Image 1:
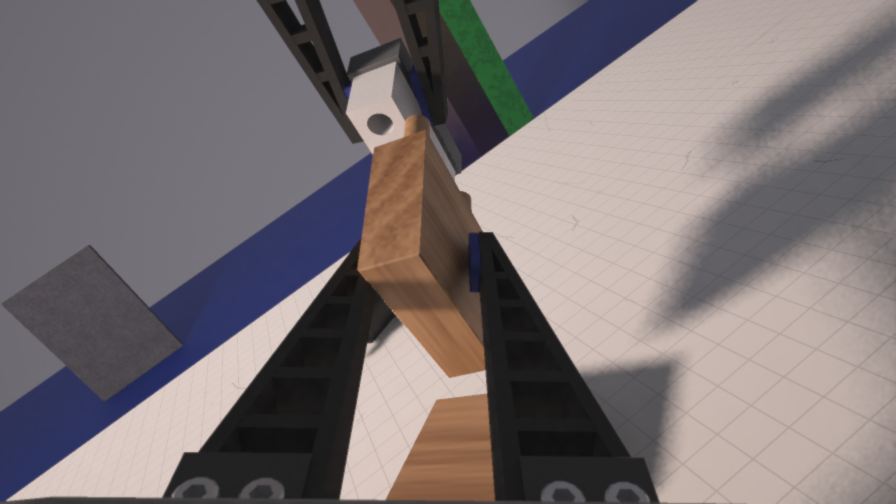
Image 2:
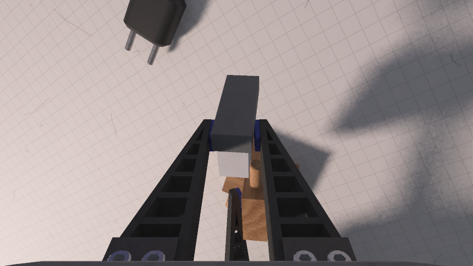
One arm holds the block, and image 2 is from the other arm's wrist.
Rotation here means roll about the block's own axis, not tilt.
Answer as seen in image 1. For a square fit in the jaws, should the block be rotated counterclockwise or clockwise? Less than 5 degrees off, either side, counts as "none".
clockwise
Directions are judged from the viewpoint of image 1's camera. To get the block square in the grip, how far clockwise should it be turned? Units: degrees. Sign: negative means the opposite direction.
24
